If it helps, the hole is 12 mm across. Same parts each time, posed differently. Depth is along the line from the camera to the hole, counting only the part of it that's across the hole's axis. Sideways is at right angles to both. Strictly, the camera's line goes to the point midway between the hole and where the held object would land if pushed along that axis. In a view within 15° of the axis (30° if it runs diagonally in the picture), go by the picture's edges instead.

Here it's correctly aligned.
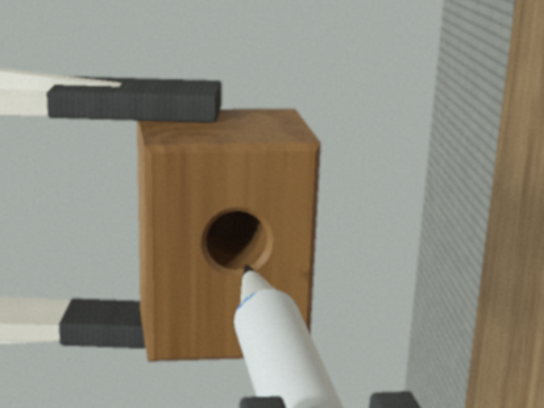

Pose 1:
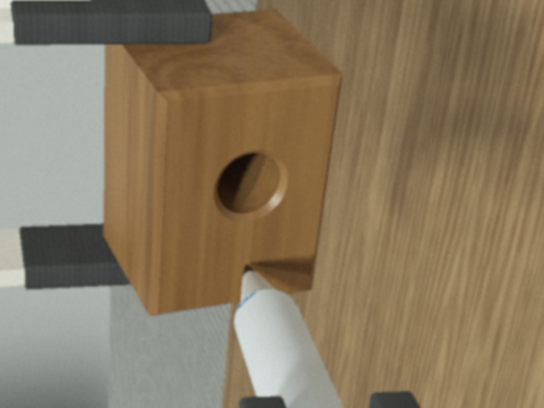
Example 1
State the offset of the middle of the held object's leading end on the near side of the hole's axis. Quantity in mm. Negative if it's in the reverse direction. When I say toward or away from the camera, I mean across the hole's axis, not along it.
-12.3

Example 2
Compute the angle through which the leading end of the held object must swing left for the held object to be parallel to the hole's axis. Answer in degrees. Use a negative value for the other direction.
4

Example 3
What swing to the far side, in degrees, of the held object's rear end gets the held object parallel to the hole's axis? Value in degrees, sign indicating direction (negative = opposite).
20
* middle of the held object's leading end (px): (246, 267)
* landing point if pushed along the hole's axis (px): (242, 261)
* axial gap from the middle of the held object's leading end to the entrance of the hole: 2.2 mm

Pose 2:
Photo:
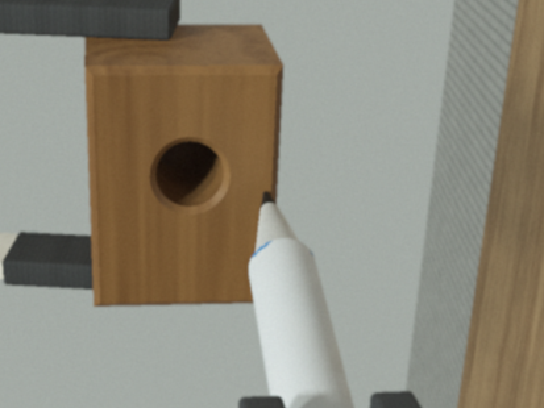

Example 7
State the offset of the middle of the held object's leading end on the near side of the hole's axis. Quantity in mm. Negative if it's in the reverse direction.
-7.1

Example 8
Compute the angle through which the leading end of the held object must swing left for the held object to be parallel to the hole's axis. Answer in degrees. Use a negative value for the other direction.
3

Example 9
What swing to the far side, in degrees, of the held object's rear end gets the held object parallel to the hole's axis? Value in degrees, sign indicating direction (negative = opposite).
-6
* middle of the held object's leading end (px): (265, 193)
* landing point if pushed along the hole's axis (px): (265, 192)
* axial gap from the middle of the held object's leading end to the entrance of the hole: 0.4 mm

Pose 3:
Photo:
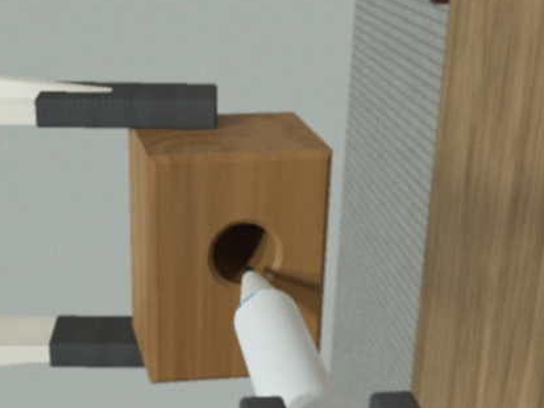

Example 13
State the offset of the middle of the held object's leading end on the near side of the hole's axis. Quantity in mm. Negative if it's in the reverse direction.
-1.5

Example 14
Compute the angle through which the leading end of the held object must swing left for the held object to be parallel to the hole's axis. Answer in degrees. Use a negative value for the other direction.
3

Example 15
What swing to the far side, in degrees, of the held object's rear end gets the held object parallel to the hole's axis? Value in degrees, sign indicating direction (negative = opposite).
2
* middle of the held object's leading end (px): (246, 267)
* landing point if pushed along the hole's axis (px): (245, 264)
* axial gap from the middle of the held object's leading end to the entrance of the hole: 1.4 mm

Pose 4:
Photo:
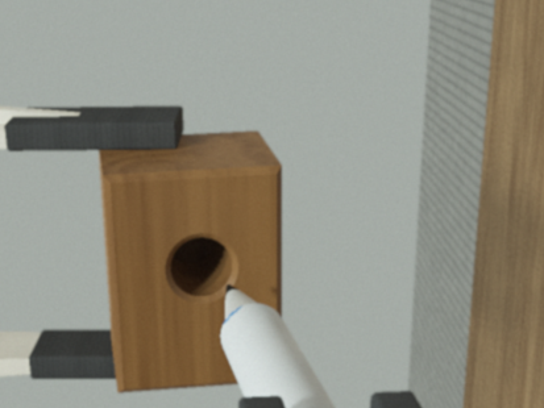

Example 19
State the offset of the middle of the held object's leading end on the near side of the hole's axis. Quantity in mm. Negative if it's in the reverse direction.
-1.4

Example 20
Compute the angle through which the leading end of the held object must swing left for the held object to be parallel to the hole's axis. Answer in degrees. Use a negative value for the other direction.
-2

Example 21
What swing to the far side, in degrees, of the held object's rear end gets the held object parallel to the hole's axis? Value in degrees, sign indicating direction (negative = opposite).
1
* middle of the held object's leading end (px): (228, 287)
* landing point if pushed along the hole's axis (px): (221, 269)
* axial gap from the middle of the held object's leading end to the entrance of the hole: 10.4 mm

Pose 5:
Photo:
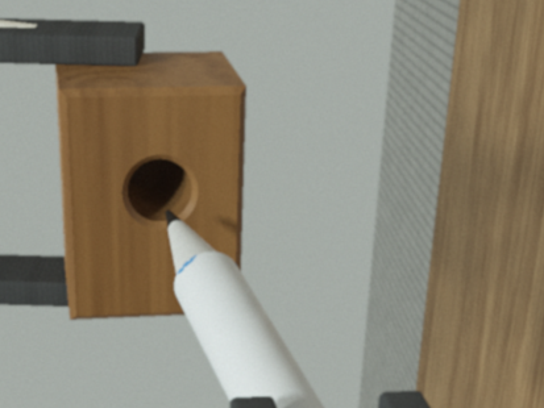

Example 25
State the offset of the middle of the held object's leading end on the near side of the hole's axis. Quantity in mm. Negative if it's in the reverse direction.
-0.1

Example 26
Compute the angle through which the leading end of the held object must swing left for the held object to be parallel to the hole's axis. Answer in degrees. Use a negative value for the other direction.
-5

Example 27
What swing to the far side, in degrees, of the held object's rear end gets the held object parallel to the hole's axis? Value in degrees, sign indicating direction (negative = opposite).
-9
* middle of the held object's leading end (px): (168, 212)
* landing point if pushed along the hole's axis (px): (161, 192)
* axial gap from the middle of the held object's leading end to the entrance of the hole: 11.4 mm

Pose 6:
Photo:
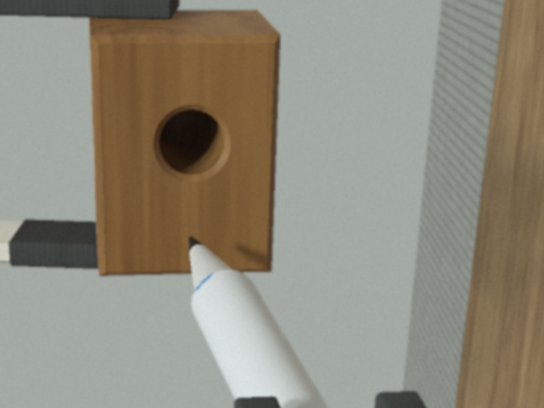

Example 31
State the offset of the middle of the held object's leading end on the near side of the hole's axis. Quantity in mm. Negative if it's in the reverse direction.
-13.7

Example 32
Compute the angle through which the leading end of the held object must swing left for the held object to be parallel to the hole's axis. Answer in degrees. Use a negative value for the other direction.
-5

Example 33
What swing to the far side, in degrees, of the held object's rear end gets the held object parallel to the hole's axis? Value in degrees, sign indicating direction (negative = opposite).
-6
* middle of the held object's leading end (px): (191, 239)
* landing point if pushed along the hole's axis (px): (186, 221)

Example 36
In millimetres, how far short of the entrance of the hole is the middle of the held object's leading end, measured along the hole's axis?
Hard to tell from nearly end-on: probably 7 to 30 mm. A side view would settle it.

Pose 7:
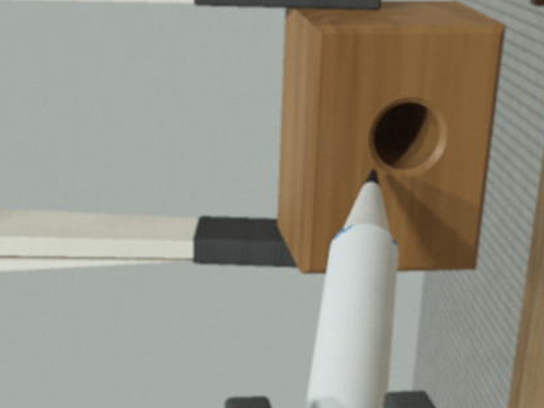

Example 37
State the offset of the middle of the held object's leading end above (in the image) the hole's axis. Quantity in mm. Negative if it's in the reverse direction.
-4.8

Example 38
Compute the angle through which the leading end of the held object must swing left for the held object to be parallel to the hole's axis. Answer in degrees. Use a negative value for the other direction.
15

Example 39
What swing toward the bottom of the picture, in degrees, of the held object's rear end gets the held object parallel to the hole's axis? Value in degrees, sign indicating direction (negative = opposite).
-14
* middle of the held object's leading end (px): (373, 171)
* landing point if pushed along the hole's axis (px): (368, 165)
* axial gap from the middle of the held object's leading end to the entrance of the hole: 4.2 mm
